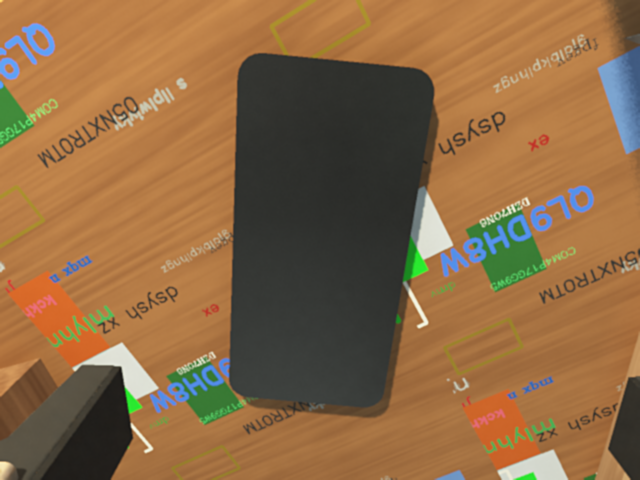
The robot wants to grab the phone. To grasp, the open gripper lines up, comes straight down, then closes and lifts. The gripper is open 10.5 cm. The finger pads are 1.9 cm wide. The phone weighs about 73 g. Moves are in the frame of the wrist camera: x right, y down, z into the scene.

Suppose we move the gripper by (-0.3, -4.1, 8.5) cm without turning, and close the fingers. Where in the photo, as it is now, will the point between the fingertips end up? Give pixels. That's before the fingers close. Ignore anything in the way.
(339, 228)

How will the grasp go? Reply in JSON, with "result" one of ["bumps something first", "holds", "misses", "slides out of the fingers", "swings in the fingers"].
{"result": "holds"}
